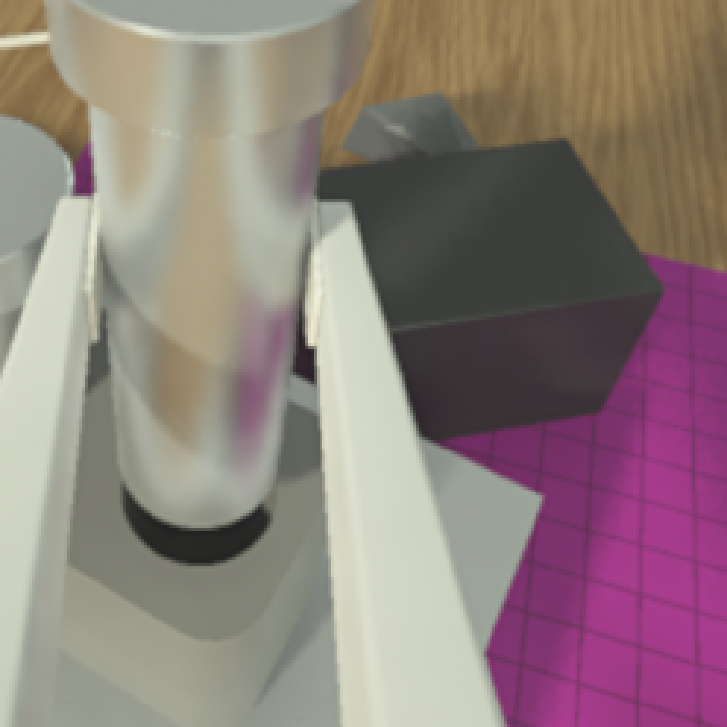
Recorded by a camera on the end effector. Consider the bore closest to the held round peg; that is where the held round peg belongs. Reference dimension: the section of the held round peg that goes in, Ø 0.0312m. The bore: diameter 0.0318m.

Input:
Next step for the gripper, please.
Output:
It's lined up and straight, so push it straight in.
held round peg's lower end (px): (199,451)
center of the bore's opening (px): (199,490)
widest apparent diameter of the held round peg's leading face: 160 px
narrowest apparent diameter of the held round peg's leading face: 142 px
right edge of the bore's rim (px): (276,491)
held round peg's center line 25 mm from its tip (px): (200,378)
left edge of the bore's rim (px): (121,488)
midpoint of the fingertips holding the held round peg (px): (204,222)
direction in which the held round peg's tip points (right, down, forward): [-0.01, 0.71, 0.71]
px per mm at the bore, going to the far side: 4.5
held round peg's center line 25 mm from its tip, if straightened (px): (200,378)
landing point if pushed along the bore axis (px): (198,489)
